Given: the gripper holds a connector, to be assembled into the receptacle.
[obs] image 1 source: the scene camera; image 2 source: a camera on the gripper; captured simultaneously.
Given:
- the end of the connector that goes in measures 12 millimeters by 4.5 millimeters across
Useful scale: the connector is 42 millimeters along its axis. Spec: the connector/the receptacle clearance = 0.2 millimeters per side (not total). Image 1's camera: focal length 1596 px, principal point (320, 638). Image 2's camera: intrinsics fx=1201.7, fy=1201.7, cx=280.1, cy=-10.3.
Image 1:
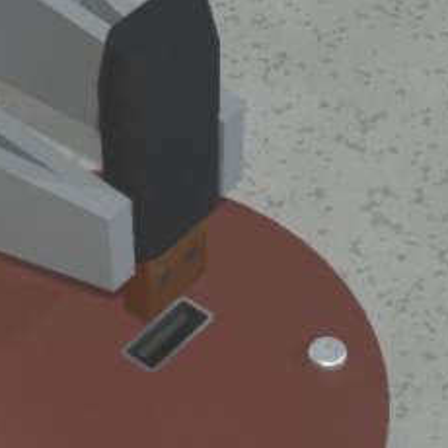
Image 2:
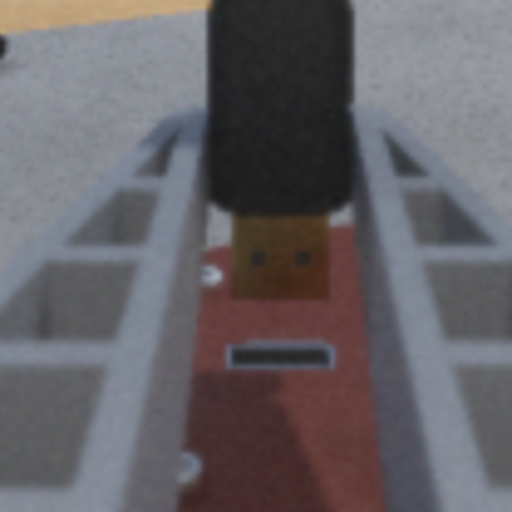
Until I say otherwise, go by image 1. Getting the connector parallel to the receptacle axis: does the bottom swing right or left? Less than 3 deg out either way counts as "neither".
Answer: neither
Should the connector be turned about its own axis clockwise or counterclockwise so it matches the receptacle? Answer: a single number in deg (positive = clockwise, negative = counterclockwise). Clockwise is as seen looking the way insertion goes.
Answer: 0
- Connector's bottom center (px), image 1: (165, 287)
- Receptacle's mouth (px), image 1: (167, 334)
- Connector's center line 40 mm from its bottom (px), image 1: (158, 37)
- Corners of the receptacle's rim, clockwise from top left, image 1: (125, 351), (182, 299), (210, 316), (152, 369)
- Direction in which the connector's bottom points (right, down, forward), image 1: [-0.06, 0.51, 0.86]
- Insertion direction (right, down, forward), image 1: [-0.06, 0.51, 0.86]
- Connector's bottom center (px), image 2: (280, 292)
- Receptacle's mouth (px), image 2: (280, 356)
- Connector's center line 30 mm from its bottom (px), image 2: (280, 63)
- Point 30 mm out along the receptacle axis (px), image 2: (280, 135)
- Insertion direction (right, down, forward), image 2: [0.00, 0.97, 0.24]
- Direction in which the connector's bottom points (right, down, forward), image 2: [0.00, 0.97, 0.24]
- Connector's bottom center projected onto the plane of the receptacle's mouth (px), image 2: (280, 357)
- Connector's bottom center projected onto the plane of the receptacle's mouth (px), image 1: (166, 334)
